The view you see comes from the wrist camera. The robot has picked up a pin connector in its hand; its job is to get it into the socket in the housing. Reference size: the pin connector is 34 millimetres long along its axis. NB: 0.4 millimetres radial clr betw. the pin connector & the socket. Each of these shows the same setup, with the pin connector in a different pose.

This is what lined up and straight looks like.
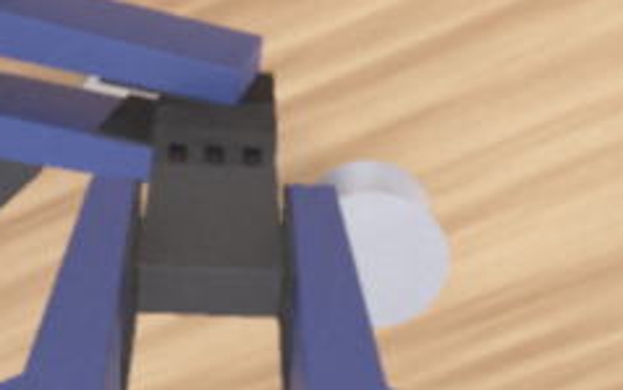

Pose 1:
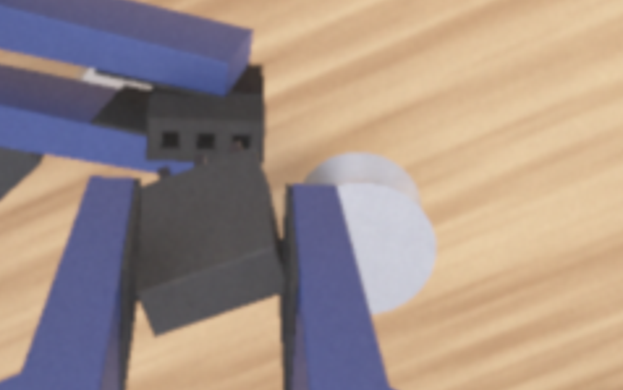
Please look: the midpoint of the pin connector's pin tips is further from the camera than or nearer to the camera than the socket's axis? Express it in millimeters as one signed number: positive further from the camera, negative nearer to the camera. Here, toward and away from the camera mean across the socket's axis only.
-2.0

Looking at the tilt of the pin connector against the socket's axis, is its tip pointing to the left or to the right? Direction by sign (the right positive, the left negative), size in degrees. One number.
-4

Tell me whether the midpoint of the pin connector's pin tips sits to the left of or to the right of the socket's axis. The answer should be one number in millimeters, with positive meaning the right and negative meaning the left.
-0.6

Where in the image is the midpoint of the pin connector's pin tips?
(200, 159)

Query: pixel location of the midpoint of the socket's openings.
(205, 142)

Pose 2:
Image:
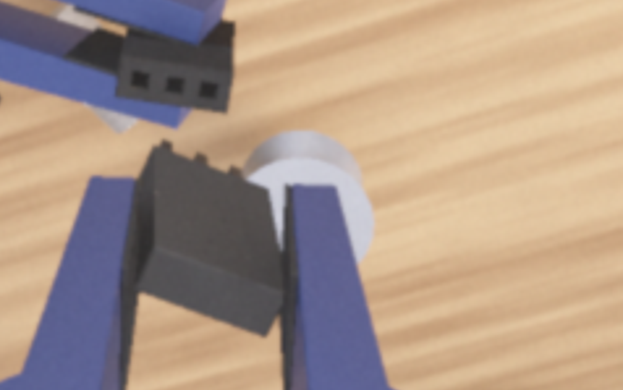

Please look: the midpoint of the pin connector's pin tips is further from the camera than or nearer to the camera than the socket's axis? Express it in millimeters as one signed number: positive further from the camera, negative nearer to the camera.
+2.7

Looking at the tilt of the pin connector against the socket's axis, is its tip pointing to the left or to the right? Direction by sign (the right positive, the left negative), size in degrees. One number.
-4

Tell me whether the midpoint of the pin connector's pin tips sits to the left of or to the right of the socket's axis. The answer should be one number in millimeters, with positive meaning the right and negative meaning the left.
+4.5

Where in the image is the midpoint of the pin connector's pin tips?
(199, 158)

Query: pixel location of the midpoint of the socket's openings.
(174, 85)

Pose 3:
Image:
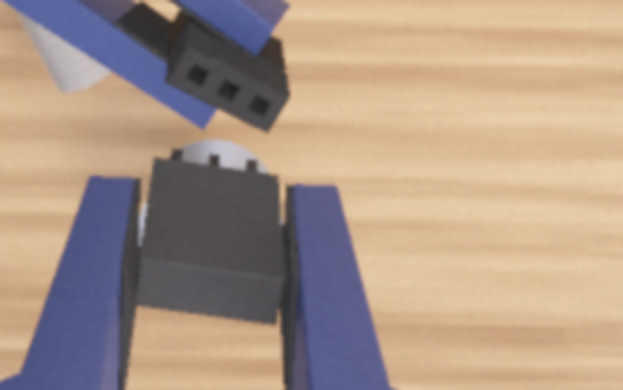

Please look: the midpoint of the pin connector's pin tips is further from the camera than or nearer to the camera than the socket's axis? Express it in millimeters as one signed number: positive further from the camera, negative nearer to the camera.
+4.2

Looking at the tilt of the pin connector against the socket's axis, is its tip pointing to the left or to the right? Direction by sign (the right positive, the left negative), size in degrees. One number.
+2

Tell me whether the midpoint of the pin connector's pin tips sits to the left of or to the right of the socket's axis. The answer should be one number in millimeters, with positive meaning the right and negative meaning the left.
-2.3

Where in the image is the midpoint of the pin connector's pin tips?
(214, 159)

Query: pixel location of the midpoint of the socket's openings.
(228, 91)

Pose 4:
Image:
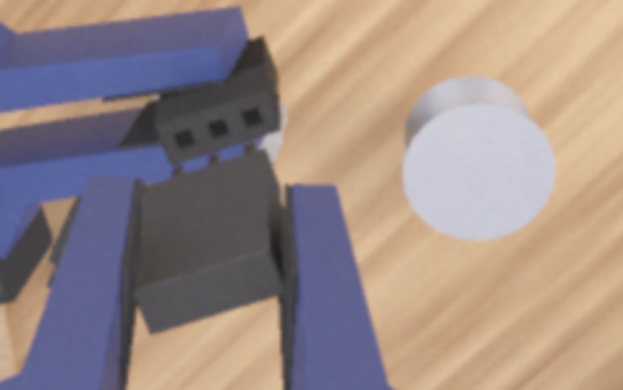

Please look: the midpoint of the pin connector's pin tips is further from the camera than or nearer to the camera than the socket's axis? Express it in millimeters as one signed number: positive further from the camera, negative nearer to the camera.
-0.1

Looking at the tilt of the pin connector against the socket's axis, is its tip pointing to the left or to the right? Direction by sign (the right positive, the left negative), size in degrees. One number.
0

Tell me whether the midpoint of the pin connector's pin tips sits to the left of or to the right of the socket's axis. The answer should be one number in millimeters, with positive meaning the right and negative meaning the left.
-0.3

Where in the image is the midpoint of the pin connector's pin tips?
(215, 159)

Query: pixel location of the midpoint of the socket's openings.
(218, 129)

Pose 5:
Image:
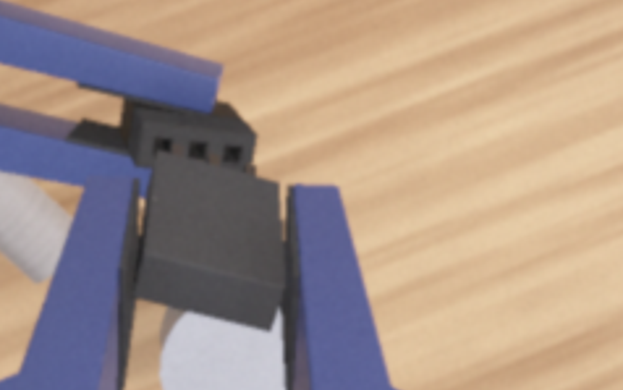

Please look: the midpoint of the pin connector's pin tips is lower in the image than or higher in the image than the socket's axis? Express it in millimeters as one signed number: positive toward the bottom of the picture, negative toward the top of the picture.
-1.4

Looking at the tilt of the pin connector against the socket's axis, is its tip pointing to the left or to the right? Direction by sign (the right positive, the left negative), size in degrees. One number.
+11

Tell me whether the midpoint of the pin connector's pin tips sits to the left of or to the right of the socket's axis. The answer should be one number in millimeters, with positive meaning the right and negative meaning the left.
+0.5

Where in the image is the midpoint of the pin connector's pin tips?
(213, 159)

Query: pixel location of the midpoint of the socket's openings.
(197, 151)

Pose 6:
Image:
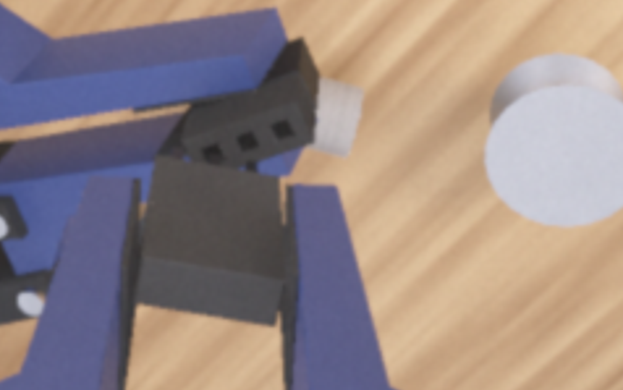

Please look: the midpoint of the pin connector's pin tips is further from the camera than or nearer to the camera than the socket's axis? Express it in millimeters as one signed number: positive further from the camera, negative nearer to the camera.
+2.7

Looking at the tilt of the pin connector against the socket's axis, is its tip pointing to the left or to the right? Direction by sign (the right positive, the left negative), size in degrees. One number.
-5

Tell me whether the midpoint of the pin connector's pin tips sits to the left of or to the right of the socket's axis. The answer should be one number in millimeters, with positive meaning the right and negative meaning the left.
-3.9

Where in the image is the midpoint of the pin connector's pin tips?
(214, 159)

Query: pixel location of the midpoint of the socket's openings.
(247, 143)

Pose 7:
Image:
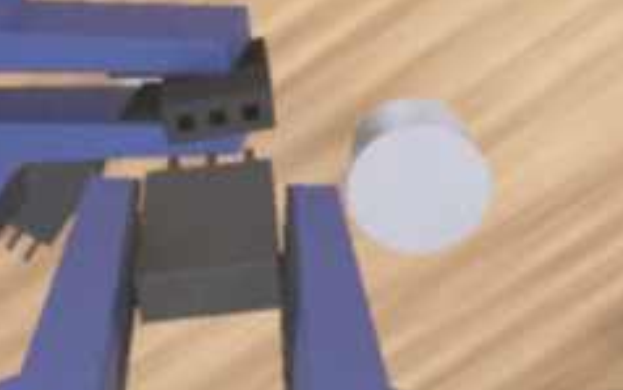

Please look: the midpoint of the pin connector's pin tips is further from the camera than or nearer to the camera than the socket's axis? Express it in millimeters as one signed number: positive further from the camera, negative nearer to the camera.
-4.9

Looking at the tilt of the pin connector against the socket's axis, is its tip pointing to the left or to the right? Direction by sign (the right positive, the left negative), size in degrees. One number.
0

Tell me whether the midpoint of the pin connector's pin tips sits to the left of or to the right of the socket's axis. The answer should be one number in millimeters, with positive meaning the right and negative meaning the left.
-0.9

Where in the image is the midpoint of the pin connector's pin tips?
(211, 157)

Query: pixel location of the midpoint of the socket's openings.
(217, 118)
